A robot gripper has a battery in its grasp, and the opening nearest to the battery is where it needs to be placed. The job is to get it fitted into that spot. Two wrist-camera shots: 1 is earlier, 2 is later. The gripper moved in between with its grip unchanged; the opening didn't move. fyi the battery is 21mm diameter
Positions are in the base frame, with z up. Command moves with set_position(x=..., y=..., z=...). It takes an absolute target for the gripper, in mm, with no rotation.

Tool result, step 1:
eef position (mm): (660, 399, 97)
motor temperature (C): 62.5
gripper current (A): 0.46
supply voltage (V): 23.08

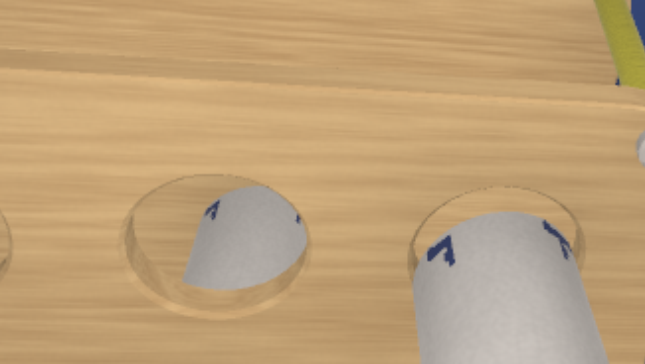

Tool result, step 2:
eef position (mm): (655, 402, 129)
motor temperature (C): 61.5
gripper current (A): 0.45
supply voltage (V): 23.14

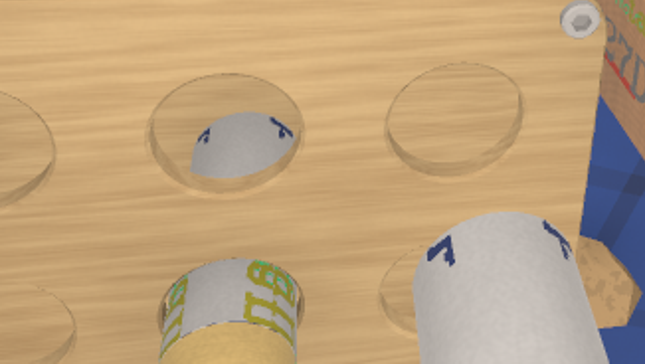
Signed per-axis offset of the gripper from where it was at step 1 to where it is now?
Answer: (-5, 3, 32)

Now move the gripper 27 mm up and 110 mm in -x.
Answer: set_position(x=545, y=402, z=156)

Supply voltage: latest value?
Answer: 23.14 V
